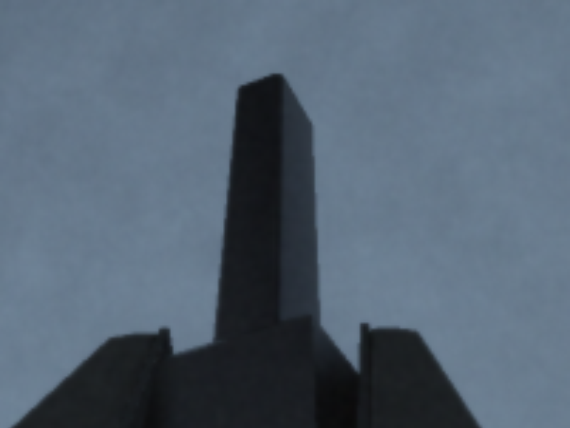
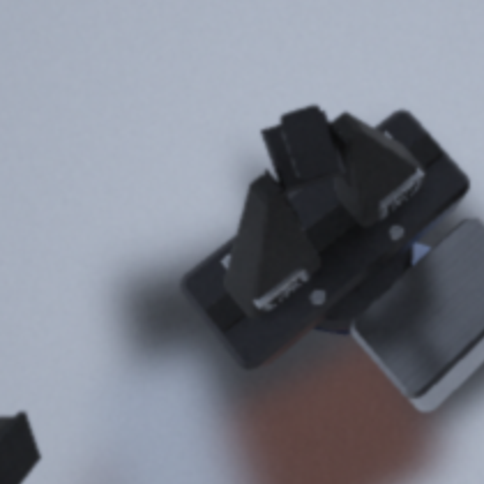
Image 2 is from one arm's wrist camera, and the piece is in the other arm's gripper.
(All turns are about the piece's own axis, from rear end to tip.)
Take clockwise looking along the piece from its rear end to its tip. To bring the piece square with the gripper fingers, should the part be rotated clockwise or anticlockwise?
clockwise
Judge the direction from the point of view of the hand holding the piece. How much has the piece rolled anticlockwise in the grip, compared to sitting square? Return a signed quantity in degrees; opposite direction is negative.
19.3
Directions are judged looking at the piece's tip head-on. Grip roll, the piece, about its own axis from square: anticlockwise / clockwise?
clockwise
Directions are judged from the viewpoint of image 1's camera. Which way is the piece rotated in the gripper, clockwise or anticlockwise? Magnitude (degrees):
anticlockwise, 19.3 deg
